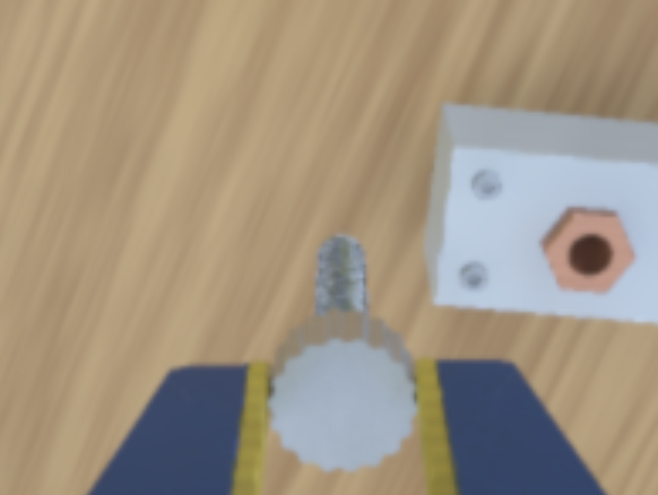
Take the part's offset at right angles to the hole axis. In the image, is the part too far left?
Yes
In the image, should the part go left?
No
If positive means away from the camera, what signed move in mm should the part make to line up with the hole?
+24.0 mm
